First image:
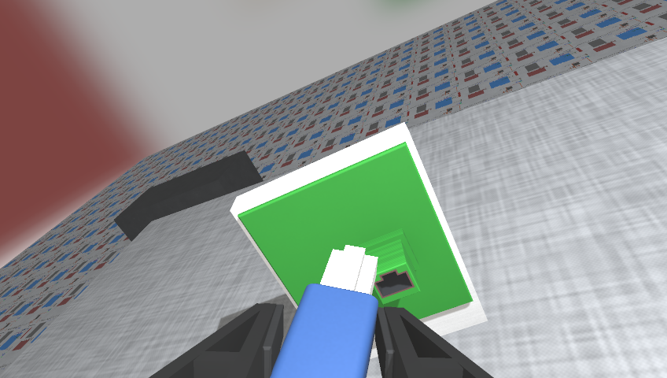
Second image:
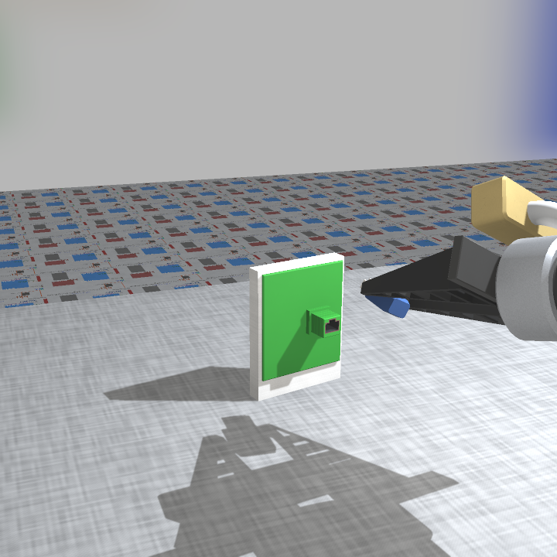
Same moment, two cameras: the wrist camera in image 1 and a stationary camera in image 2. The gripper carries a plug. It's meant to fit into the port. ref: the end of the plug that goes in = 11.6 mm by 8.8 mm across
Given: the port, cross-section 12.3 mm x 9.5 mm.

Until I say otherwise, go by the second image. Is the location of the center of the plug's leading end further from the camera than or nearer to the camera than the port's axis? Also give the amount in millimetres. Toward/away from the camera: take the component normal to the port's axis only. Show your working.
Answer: The second image: leading end at (368, 286), port at (332, 326)
The first image: leading end at (354, 262), port at (394, 284)
Let g be the gap along the axis, d the offset away from the second image's camera, and s the offset downward in the second image
s ≈ -37.6 mm
In the second image it looks 10.1 mm out along the axis: 0.67 g + 0.74 d + 0.04 s = 10.1
In the first image it looks -8.9 mm across the axis (right is positive): 0.97 d - 0.26 s = -8.9
Solving: g = 38.6 mm, d = -19.3 mm
Final answer: Nearer, 19.3 mm
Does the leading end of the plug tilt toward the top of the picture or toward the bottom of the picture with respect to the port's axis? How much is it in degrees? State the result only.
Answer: Up, 8 degrees
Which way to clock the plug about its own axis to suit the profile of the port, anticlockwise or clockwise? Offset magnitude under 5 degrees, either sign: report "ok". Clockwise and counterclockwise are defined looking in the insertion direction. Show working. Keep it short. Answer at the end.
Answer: Across its leading end, its midline runs from (365, 291) to (371, 280)
Matched to the port, that would run from (367, 292) to (368, 280)
So it's rolled about 27° clockwise
Final answer: Anticlockwise
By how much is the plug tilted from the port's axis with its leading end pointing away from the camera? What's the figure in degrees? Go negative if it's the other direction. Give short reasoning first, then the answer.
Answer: If it were straight, the plug would be seen about 44° from end-on
It's seen about 31° from end-on
Its back end leans 44 - 31 = 13° nearer to the camera, so its leading end points further from the camera
Final answer: 13
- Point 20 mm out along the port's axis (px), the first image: (401, 323)
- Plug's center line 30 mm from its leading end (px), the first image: (324, 364)
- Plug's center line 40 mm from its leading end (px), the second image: (393, 304)
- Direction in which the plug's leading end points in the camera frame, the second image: [-0.31, -0.29, 0.90]
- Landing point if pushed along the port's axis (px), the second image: (335, 273)
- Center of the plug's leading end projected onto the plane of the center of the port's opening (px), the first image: (351, 194)
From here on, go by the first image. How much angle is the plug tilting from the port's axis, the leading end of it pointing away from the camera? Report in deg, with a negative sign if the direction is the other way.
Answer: -5
